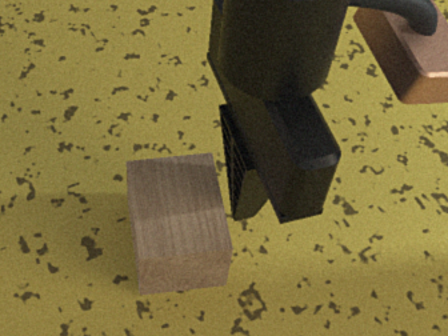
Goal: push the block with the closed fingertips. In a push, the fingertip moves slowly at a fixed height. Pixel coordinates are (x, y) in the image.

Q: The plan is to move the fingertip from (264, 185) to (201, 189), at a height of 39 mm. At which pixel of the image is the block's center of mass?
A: (176, 223)

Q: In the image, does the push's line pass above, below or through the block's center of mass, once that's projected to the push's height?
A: Above it

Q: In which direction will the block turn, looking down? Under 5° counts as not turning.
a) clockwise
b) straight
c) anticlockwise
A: c
